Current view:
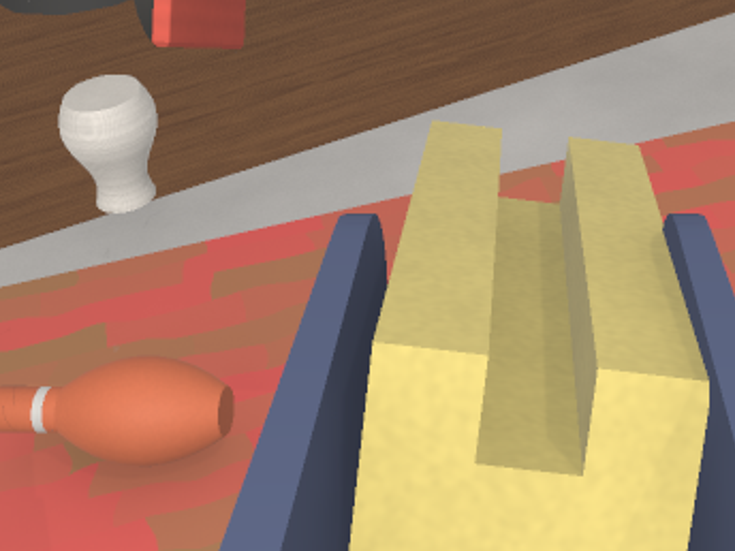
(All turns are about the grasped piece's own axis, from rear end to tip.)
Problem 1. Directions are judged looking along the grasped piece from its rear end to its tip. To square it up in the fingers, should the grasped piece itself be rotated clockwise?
no
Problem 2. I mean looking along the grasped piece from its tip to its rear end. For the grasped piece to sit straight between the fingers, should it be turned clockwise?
yes
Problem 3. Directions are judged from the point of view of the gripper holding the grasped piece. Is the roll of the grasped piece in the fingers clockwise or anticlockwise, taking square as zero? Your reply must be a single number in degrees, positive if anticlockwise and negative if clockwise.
-7
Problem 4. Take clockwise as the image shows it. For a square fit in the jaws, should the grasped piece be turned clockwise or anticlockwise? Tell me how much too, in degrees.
anticlockwise, 7 degrees
